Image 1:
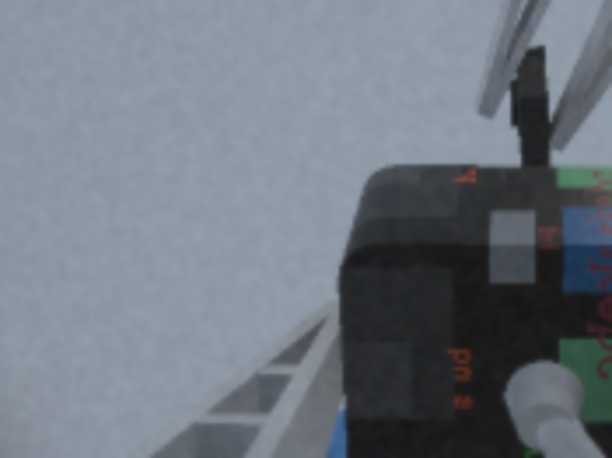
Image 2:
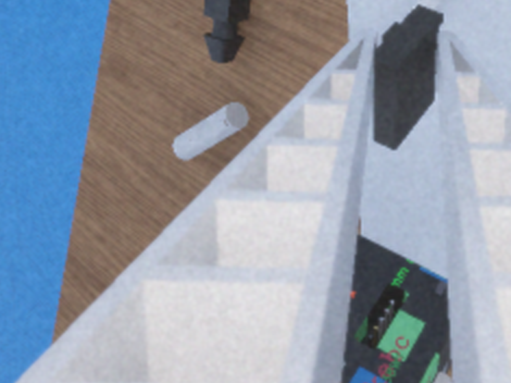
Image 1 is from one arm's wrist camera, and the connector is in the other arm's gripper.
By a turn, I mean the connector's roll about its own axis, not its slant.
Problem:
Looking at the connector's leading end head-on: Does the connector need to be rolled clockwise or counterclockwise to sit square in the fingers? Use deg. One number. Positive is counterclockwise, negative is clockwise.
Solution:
-29.4
